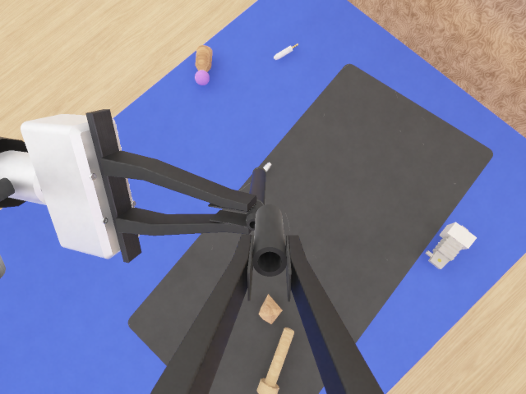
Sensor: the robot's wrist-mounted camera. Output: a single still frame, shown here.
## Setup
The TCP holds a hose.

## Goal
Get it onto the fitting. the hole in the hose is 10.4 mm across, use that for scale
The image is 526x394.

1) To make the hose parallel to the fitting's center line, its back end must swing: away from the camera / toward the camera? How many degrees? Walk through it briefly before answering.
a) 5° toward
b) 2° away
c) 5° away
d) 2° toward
Leading end at (268, 216)
30 mm back along its center line: (269, 242)
If it were straight, that would be at (268, 244)
The difference has a component of 1.7 px toward the camera
At about 1.78 px/mm, that's 1.7 / 1.78 = 1.0 mm
Its back end leans asin(1.0 / 30) = 2° that way, so its leading end points away from the camera
Final answer: b
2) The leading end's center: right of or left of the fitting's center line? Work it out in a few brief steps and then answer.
Leading end at (268, 216), fitting at (253, 224)
Gap along the axis ≈ 1.0 mm
Pushed straight on, it lands at (268, 215)
Its miss has a component of 14.4 px right
Scale that way ≈ 1.74 px/mm
Offset = 14.4 / 1.74 = 8.3 mm
Final answer: right
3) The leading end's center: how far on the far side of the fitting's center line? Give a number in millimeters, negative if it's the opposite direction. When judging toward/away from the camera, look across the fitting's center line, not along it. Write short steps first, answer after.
Leading end at (268, 216), fitting at (253, 224)
Gap along the axis ≈ 1.0 mm
Pushed straight on, it lands at (268, 215)
Its miss has a component of 10.4 px toward the camera
Scale that way ≈ 1.54 px/mm
Offset = 10.4 / 1.54 = 6.8 mm
Final answer: -6.8
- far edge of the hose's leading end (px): (267, 227)
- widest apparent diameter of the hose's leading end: 26 px
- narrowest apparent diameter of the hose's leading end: 24 px
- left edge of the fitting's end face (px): (247, 224)
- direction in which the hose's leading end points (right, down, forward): [0.01, -0.37, 0.93]
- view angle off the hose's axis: 25°
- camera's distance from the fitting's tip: 18.6 cm
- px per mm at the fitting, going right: 1.7
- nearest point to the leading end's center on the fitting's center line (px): (253, 225)
